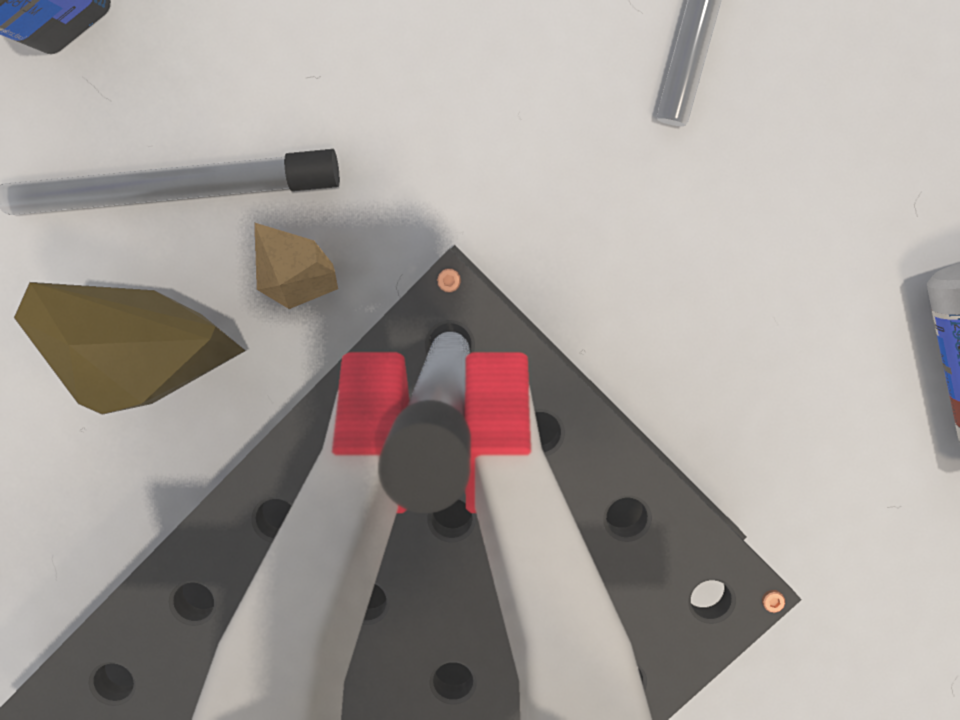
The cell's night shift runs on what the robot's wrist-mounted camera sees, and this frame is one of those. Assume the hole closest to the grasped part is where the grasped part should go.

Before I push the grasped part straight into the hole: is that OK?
Yes. It's lined up and straight, so guide it straight in.
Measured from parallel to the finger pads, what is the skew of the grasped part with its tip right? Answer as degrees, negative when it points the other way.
0.0
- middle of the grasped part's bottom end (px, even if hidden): (450, 350)
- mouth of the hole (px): (449, 345)
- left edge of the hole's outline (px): (428, 345)
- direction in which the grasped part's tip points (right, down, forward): [0.00, -0.15, 0.99]
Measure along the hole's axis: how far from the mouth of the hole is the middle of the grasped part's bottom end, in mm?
Hard to tell from nearly end-on: roughly 0 to 20 mm. A look from the side would help.
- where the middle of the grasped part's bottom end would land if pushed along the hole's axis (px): (451, 346)
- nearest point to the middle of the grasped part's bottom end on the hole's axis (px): (449, 349)
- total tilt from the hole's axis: 0.1 deg
